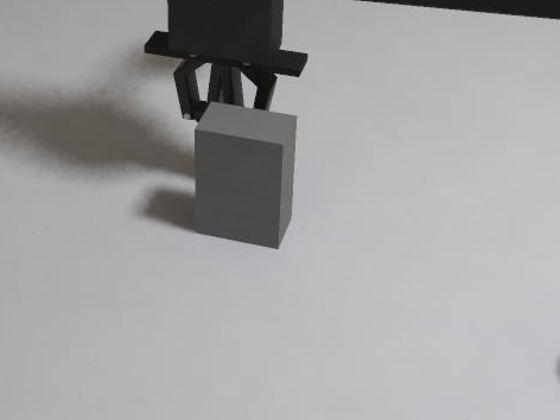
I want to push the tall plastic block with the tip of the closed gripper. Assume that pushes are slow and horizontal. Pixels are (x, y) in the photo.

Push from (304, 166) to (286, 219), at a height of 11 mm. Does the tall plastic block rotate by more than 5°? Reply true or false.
true
